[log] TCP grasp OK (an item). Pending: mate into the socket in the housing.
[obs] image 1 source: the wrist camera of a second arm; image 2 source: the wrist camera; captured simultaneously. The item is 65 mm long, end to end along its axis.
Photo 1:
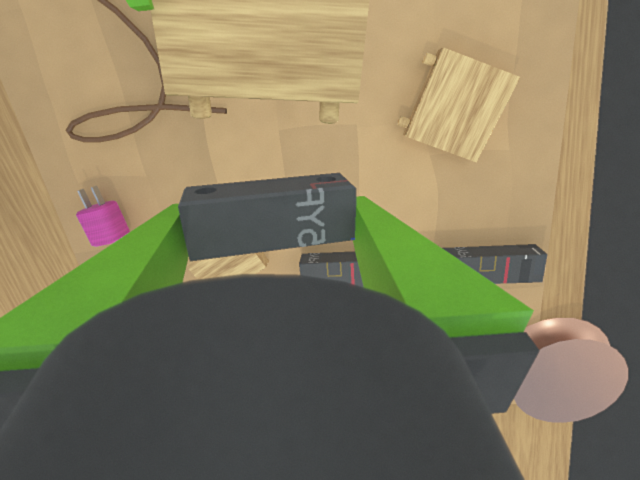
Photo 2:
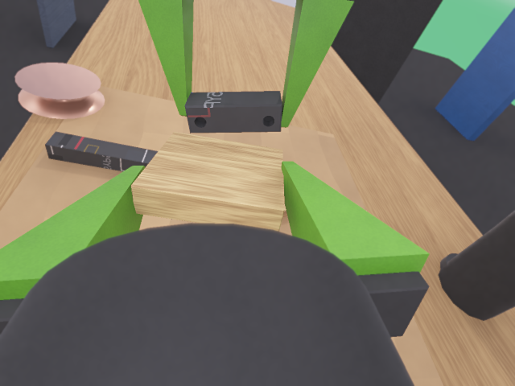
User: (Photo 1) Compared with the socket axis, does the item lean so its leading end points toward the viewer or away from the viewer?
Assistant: Away
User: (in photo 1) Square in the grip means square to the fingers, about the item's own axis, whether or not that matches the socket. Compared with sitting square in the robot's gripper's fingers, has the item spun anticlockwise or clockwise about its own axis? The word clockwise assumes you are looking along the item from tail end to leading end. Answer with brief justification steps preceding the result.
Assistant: Across its leading end, its midline runs from [191, 116] to [337, 121]
Square in the fingers, that would run from [190, 118] to [336, 119]
So it's rolled about 7° clockwise
Answer: Clockwise
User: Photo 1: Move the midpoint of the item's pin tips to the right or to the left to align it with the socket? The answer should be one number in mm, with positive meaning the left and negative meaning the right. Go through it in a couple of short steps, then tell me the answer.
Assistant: Leading end at [265, 119], socket at [267, 184]
Gap along the axis ≈ 22.5 mm
Pushed straight in, it lands at [271, 181]
Its miss has a component of 4.2 px to the right
Scale that way ≈ 2.71 px/mm
Offset = 4.2 / 2.71 = 1.5 mm
Answer: 1.5
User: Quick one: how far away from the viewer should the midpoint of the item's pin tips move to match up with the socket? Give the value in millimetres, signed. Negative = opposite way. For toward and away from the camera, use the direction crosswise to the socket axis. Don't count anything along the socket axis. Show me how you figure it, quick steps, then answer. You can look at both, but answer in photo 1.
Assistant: Photo 1: leading end at [265, 119], socket at [267, 184]
Photo 2: leading end at [229, 145], socket at [234, 121]
Let g be the gap along the axis, d the offset away from photo 1's camera, and s the offset to the right in photo 1
s ≈ 1.5 mm
In photo 1 it looks 22.7 mm out along the axis: 0.96 g + 0.29 d = 22.7
In photo 2 it looks 14.3 mm out along the axis: 0.47 g + 0.88 d + 0.1 s = 14.3
Solving: g = 22.4 mm, d = 4.1 mm
Answer: -4.1
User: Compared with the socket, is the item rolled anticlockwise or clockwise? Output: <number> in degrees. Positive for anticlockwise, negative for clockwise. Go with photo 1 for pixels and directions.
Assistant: -9
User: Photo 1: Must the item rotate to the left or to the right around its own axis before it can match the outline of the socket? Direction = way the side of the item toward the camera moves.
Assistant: Right
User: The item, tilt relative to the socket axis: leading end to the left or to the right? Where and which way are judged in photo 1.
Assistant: Left
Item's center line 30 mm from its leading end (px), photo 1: [263, 18]
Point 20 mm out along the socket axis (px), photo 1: [262, 128]
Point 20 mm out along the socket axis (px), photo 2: [232, 138]
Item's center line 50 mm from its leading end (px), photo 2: [214, 191]
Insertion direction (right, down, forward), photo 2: [0.00, -0.66, 0.75]
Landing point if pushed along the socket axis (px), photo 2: [232, 127]
